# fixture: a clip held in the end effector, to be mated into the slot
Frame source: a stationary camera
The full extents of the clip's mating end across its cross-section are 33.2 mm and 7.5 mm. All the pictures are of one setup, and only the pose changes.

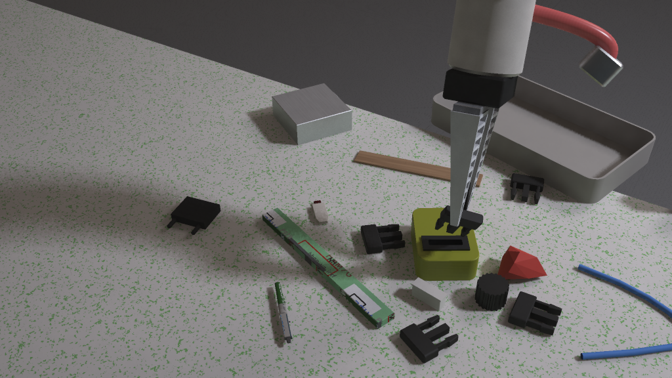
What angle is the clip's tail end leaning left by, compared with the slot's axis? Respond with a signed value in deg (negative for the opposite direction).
-17
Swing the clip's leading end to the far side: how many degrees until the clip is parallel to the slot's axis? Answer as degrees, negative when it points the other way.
-26
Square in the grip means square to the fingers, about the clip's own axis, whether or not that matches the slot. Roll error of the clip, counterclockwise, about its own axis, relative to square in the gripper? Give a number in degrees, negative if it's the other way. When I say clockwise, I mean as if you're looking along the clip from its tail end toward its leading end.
30
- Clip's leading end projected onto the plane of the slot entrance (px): [448, 241]
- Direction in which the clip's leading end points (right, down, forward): [-0.19, 0.39, 0.90]

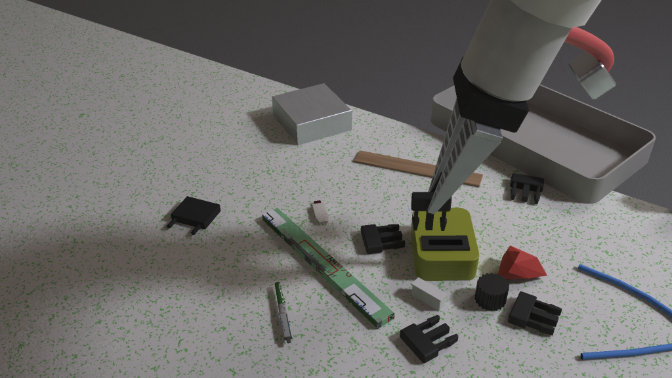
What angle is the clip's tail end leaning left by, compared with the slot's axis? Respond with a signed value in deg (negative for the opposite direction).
0
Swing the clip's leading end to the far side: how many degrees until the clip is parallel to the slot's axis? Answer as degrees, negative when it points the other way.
1
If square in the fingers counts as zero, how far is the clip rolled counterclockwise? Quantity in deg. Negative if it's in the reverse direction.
0
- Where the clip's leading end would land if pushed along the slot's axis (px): [427, 243]
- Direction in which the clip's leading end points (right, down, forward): [0.01, 0.80, 0.60]

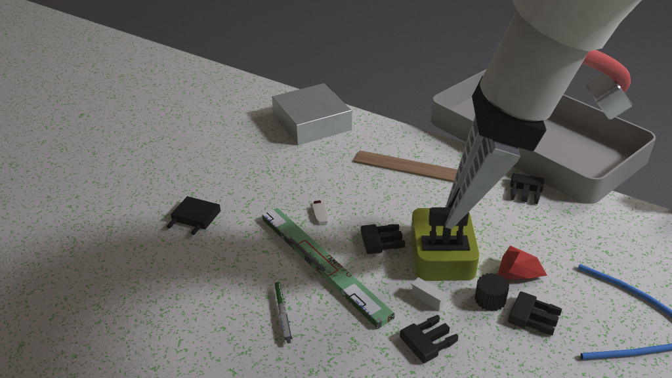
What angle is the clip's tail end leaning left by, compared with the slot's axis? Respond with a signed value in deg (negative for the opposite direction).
0
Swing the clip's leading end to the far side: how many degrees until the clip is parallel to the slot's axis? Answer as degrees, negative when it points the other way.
0
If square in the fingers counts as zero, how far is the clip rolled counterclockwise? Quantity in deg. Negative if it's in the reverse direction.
3
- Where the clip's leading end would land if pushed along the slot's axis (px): [445, 242]
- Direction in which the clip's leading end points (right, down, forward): [0.01, 0.79, 0.62]

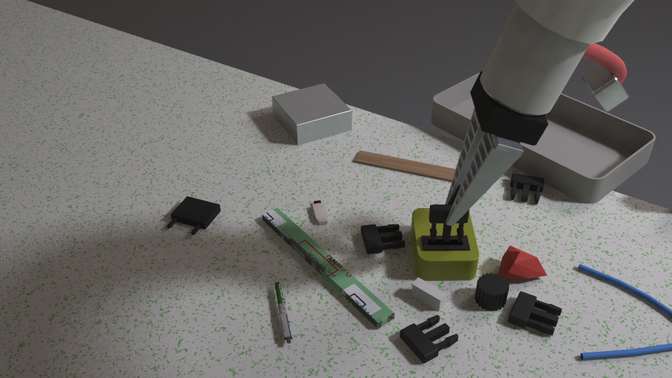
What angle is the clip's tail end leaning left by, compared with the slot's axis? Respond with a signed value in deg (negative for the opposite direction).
0
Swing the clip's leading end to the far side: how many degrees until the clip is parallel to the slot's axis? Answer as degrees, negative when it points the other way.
0
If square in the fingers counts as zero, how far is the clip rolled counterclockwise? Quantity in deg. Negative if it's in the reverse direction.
0
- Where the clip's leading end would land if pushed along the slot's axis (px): [445, 242]
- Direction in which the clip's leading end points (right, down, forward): [0.01, 0.79, 0.62]

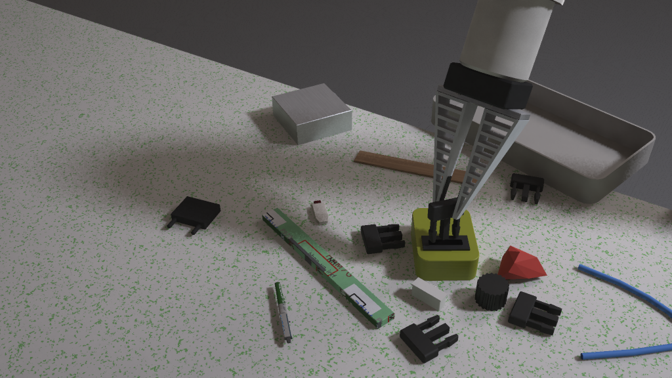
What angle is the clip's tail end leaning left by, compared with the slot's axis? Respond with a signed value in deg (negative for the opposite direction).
1
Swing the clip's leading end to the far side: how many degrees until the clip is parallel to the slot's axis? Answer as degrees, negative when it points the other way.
11
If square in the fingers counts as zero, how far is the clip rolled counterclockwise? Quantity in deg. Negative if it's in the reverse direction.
-27
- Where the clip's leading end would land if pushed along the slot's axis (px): [443, 240]
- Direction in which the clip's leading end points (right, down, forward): [-0.01, 0.89, 0.45]

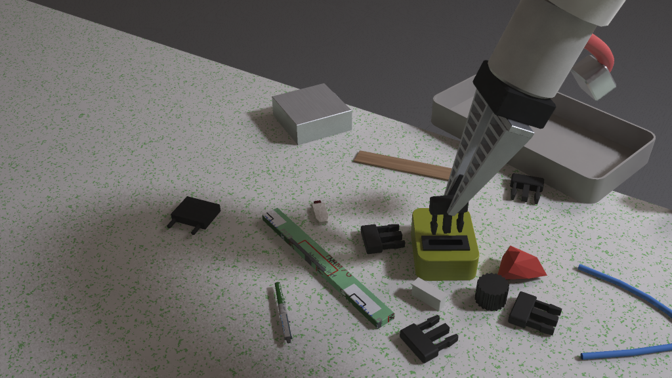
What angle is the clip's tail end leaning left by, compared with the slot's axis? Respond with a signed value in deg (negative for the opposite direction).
1
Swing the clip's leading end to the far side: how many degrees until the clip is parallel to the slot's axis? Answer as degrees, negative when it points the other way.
4
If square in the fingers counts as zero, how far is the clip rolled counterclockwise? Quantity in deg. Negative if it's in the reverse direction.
0
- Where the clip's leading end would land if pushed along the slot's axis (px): [445, 237]
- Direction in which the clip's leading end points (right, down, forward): [0.01, 0.83, 0.56]

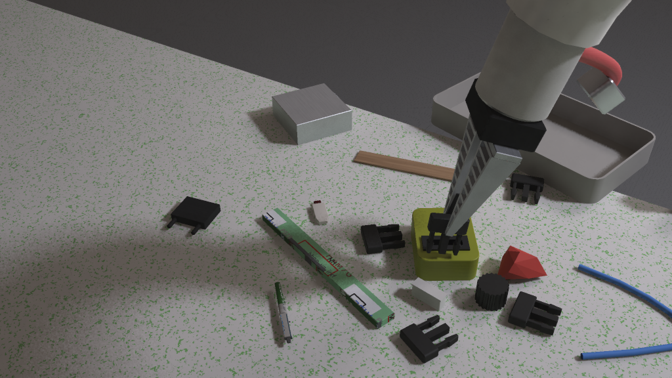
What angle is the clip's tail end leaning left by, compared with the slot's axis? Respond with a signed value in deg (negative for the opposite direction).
-6
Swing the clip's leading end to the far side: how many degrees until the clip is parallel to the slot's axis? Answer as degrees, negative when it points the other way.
10
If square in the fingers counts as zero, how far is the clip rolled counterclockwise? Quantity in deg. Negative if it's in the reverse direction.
-1
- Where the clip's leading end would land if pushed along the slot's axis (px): [441, 255]
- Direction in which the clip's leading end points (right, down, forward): [-0.13, 0.86, 0.49]

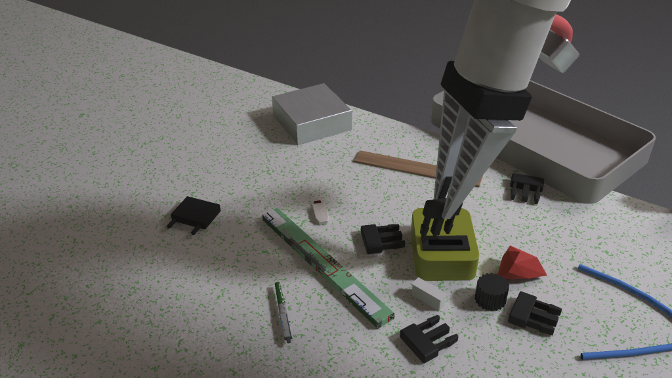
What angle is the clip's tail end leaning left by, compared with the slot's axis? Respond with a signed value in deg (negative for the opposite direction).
-9
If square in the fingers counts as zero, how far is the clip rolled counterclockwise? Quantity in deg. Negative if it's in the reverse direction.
0
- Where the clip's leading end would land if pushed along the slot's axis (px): [433, 241]
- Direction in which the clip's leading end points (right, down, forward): [-0.15, 0.78, 0.61]
